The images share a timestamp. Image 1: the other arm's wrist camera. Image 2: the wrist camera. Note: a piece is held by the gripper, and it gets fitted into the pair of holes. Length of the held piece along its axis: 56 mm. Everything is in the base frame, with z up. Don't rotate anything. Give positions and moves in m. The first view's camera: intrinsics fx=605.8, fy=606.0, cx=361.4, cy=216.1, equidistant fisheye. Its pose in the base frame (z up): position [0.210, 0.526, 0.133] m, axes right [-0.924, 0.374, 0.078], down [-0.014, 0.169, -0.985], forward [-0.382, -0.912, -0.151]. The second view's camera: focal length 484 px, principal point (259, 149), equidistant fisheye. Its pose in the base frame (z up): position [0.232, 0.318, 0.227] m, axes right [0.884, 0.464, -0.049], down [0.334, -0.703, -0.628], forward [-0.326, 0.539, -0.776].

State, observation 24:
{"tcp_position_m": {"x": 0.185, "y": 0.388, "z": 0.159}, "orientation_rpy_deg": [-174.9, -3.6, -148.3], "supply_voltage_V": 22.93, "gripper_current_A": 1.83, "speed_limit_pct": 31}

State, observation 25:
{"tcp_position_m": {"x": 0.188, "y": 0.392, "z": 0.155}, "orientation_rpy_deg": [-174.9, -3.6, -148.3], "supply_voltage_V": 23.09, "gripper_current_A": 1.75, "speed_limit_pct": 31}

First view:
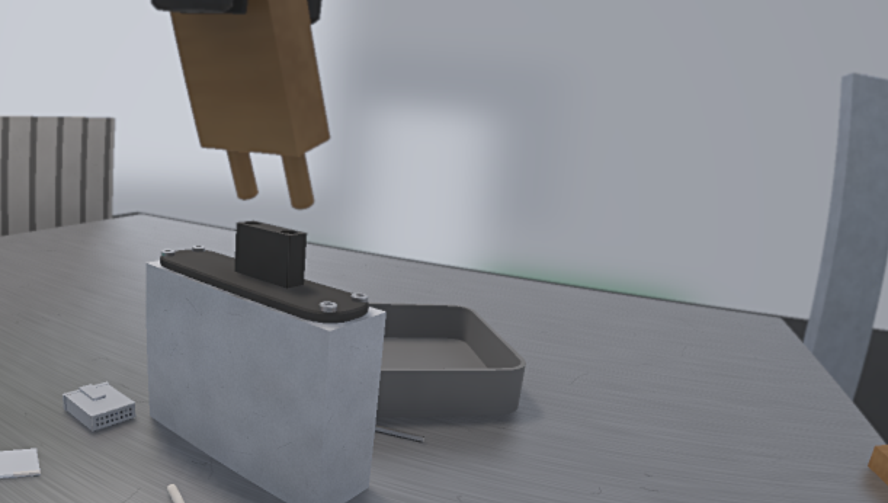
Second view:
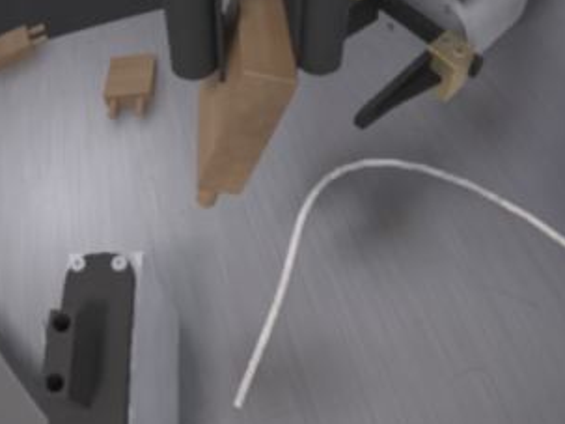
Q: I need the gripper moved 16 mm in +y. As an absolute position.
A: {"x": 0.188, "y": 0.408, "z": 0.155}
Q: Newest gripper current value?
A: 1.75 A
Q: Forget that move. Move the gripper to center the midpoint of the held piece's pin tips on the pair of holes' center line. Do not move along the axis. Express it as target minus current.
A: {"x": -0.016, "y": -0.066, "z": 0.000}
